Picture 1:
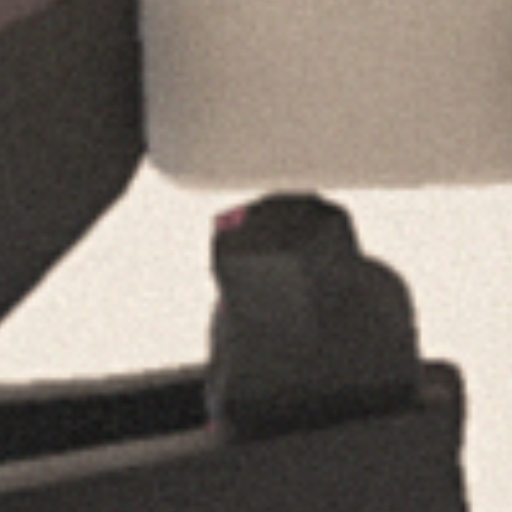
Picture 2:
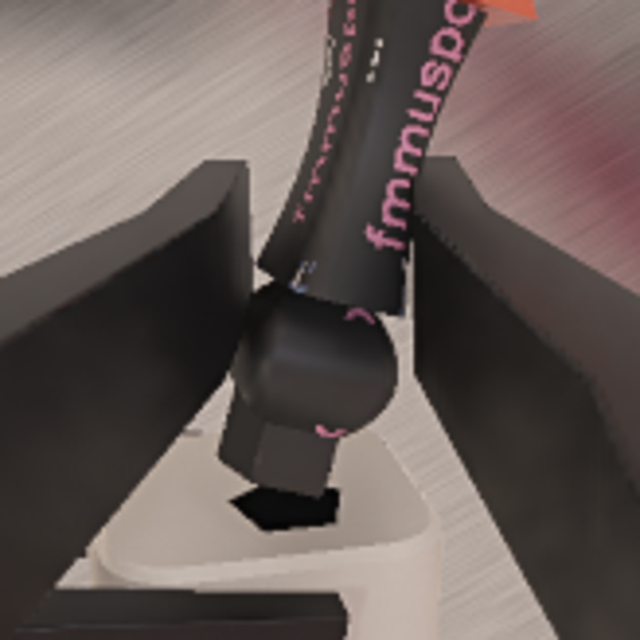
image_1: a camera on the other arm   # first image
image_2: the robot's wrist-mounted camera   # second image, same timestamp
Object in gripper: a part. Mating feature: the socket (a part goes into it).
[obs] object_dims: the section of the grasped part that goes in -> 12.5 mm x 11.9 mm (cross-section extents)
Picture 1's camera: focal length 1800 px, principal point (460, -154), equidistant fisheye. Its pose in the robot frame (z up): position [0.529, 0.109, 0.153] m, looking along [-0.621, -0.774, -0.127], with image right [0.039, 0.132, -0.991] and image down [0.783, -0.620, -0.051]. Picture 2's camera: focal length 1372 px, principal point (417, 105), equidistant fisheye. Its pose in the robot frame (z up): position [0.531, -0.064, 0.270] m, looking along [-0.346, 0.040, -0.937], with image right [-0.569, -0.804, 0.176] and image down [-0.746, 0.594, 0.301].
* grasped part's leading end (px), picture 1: (270, 222)
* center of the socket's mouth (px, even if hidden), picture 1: (322, 145)
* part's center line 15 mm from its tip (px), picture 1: (318, 369)
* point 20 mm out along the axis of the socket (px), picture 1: (333, 377)
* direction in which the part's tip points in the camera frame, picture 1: [-0.22, -0.93, -0.30]
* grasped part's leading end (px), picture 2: (275, 477)
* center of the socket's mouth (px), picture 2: (288, 504)
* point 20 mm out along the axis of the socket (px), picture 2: (288, 336)
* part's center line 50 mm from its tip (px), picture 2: (401, 15)
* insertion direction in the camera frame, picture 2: [-0.03, 0.98, 0.21]
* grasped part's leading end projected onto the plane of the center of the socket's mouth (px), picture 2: (276, 525)
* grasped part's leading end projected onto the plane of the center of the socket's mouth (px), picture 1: (267, 151)
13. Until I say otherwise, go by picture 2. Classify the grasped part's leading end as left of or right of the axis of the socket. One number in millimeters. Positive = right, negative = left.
-1
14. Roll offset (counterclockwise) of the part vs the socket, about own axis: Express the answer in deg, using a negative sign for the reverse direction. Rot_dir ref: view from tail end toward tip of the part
-3
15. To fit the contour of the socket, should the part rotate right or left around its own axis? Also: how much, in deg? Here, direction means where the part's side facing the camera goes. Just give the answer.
right, 3°
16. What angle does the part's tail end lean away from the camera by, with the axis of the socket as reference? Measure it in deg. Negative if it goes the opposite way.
15
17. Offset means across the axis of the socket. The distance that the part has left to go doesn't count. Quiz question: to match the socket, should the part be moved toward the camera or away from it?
Away from it
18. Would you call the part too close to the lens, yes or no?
Yes
